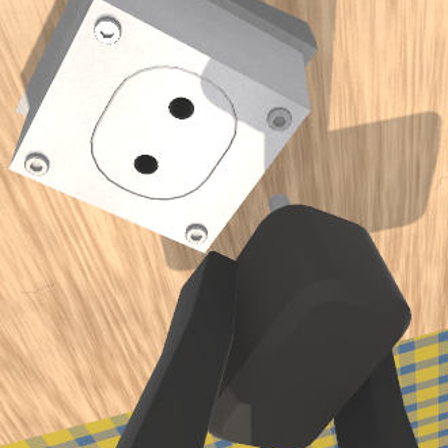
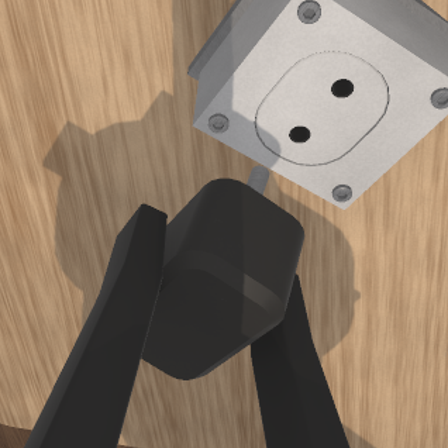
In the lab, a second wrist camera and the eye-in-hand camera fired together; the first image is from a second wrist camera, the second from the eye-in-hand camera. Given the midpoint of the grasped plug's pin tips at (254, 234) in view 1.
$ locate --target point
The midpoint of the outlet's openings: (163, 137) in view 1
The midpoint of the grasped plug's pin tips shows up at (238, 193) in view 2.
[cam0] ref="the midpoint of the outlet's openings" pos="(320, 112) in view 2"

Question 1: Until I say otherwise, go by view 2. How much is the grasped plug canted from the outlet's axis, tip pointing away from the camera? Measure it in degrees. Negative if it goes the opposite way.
0

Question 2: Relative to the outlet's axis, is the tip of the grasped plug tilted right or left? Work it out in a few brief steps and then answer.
Tip at (238, 193)
30 mm back along its center line: (205, 282)
If it were straight, that would be at (234, 284)
The difference has a component of 28.7 px left
At about 4.64 px/mm, that's 28.7 / 4.64 = 6.2 mm
Its back end leans asin(6.2 / 30) = 12° that way, so its tip points right
Final answer: Right

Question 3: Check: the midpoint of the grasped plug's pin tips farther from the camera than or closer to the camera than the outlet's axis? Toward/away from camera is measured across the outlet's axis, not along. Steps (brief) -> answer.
View 2: tip at (238, 193), outlet at (320, 112)
View 1: tip at (254, 234), outlet at (163, 137)
Let g be the gap along the axis, d the offset away from view 2's camera, and s the offset to the right in view 2
s ≈ -21.5 mm
In view 2 it looks 17.5 mm out along the axis: 0.57 g + 0.82 d + 0.07 s = 17.5
In view 1 it looks 18.2 mm out along the axis: 0.55 g - 0.8 d + 0.22 s = 18.2
Solving: g = 37.5 mm, d = -2.9 mm
Final answer: Closer

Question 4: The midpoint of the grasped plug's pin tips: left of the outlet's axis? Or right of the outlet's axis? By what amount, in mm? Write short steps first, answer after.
Tip at (238, 193), outlet at (320, 112)
Gap along the axis ≈ 37.4 mm
Pushed straight in, it lands at (243, 106)
Its miss has a component of 76.9 px left
Scale that way ≈ 3.58 px/mm
Offset = 76.9 / 3.58 = 21.5 mm
Final answer: 21.5 mm left
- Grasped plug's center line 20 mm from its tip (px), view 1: (278, 296)
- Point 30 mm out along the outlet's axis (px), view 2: (326, 180)
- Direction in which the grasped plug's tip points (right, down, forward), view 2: [0.28, -0.66, 0.70]
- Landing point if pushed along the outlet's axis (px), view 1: (251, 138)

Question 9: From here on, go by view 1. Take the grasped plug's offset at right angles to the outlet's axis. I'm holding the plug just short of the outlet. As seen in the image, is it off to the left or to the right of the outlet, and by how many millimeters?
To the right, 21.6 mm

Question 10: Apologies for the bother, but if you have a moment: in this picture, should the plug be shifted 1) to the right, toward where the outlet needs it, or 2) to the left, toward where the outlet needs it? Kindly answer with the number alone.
2
